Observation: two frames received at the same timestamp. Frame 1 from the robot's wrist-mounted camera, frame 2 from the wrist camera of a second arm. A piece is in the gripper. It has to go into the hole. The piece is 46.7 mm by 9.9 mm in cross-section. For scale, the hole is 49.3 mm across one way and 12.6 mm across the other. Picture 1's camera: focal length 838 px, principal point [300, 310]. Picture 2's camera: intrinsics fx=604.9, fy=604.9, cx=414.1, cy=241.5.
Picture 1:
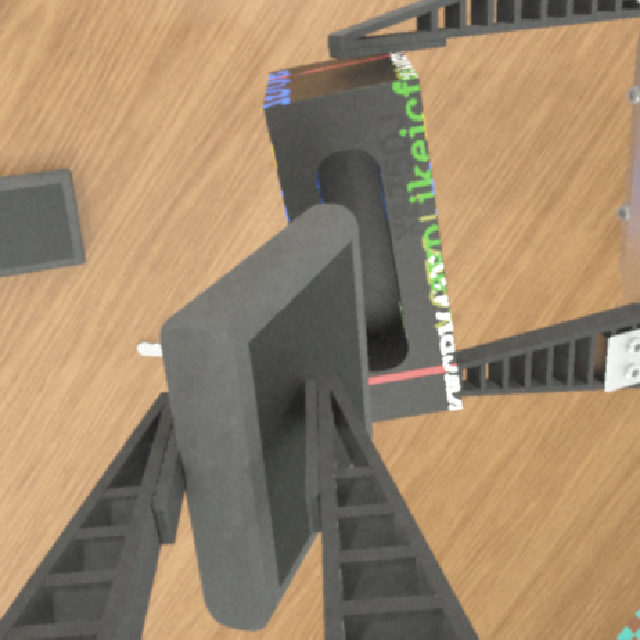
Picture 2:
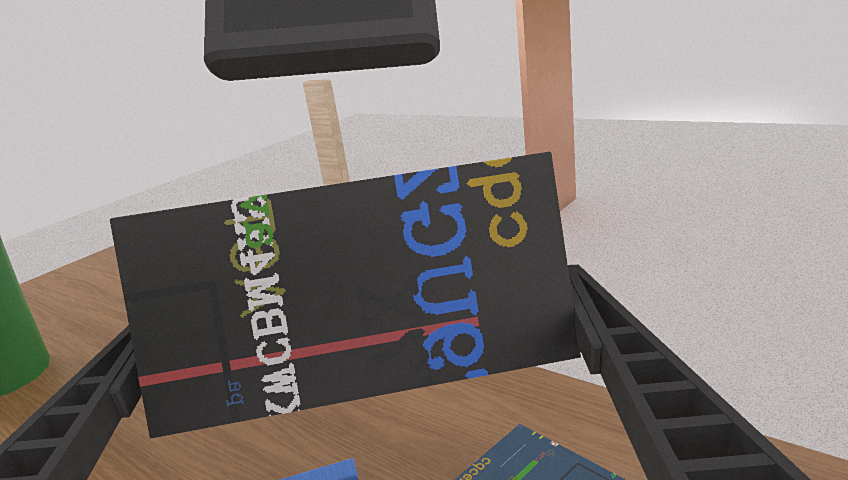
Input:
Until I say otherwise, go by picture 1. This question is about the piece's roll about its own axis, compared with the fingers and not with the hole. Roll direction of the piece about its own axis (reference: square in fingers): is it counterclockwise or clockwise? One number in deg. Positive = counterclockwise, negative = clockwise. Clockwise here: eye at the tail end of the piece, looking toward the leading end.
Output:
-1

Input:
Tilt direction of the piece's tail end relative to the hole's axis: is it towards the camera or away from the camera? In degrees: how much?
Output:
towards, 5 deg

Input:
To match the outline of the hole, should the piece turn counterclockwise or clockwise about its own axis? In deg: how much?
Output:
counterclockwise, 5 deg

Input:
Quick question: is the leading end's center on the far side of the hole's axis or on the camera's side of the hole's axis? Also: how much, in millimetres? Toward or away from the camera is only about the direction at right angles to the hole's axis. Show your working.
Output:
Picture 1: leading end at [341, 330], hole at [364, 267]
Picture 2: leading end at [323, 62], hole at [344, 187]
Let g be the gap along the axis, d the offset away from picture 1's camera, and s the offset to the right in picture 1
s ≈ -5.9 mm
In picture 1 it looks 10.2 mm out along the axis: 0.4 g + 0.92 d + 0.04 s = 10.2
In picture 2 it looks 25.1 mm out along the axis: 1.0 g + 0.05 s = 25.1
Solving: g = 25.4 mm, d = 0.3 mm
Final answer: far side, 0.3 mm

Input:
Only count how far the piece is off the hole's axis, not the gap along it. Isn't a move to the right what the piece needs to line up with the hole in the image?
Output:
Yes

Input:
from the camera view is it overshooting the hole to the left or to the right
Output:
to the left

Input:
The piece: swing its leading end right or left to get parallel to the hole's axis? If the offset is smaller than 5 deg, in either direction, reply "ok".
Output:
left

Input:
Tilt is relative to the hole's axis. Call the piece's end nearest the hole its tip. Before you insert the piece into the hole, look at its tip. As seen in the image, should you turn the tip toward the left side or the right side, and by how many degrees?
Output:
The left side, 20 degrees
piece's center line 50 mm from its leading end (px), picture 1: [214, 489]
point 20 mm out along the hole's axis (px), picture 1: [371, 310]
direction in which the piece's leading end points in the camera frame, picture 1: [0.36, -0.38, 0.85]
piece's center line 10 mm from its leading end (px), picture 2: [321, 19]
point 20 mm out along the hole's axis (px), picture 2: [327, 83]
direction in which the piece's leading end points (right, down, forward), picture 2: [0.08, 0.95, -0.30]
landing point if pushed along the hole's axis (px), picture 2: [344, 189]
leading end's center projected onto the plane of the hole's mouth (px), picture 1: [336, 273]

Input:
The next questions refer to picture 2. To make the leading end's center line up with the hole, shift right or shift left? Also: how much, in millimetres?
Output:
right, 0.1 mm

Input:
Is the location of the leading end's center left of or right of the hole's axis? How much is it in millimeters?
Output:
left, 0.1 mm
